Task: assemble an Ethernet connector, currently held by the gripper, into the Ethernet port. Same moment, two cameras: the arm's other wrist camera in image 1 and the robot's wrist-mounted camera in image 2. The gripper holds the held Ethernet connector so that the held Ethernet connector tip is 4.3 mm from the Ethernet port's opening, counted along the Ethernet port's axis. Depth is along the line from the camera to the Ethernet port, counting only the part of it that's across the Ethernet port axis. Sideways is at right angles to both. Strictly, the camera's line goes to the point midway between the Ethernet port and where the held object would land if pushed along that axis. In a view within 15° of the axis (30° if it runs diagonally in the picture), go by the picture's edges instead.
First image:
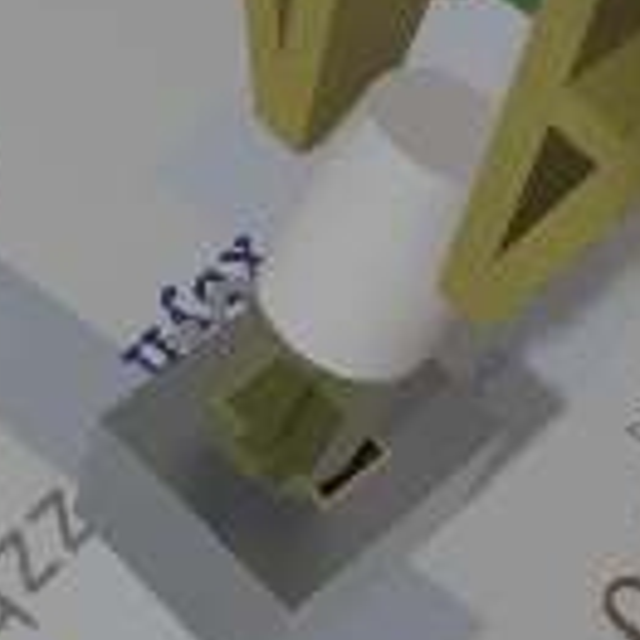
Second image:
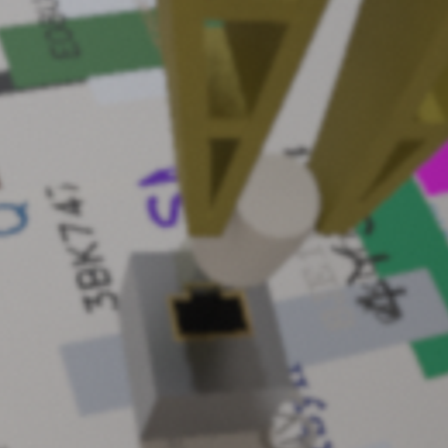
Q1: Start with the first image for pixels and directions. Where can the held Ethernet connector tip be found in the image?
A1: (270, 436)
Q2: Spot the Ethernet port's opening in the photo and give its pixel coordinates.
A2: (304, 426)
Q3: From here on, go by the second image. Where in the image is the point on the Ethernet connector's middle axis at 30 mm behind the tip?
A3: (266, 206)
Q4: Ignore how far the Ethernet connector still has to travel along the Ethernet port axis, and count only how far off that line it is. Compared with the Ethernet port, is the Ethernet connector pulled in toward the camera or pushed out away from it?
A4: Pushed out
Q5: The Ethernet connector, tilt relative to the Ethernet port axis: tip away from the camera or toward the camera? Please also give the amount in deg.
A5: Away, 13 deg
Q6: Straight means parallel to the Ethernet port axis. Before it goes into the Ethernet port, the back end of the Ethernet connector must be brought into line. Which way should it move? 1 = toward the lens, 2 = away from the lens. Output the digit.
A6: 2
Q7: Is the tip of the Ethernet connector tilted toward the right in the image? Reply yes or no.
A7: no
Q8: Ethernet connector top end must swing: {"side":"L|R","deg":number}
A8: {"side":"L","deg":8}
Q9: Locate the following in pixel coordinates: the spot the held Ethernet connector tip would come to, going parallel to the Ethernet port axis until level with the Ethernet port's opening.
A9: (203, 287)
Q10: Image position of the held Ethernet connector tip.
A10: (209, 273)
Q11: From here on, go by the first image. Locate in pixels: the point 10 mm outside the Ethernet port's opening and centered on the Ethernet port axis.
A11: (331, 363)
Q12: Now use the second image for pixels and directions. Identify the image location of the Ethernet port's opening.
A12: (210, 315)
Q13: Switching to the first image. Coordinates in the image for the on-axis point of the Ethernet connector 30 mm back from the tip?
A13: (423, 172)
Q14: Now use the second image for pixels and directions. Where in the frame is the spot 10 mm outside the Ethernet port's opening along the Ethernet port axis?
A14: (224, 283)
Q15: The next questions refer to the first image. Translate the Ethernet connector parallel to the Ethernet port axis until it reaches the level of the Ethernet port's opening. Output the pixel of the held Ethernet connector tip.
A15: (259, 462)
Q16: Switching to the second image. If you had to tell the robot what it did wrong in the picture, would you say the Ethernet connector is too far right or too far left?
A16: I'd say it's too far left.
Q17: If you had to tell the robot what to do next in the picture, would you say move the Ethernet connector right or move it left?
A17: I'd say move it right.
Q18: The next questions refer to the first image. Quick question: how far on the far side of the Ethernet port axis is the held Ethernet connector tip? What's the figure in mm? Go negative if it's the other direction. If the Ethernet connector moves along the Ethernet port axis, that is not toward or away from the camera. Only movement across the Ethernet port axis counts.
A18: -5
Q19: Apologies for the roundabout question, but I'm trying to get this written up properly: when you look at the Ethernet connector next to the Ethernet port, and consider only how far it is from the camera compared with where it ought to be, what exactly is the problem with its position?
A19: It's too close to the camera
